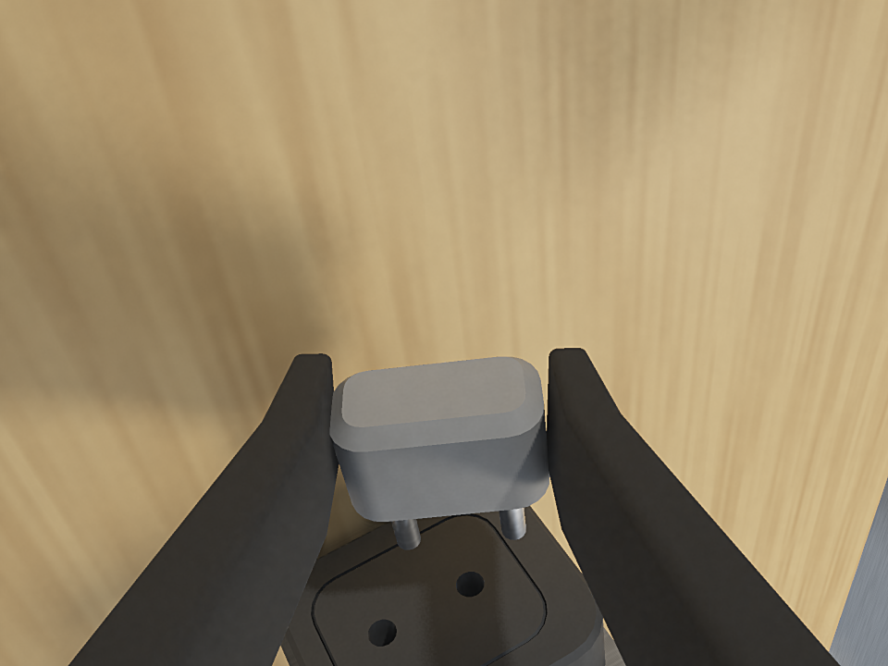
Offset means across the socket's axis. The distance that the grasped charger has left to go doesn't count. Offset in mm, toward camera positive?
-2 mm

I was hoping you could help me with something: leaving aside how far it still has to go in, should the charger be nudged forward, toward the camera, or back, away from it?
forward

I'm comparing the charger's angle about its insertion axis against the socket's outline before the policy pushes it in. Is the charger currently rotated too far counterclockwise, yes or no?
No.

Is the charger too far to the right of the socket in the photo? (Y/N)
Y

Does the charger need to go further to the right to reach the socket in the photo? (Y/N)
N
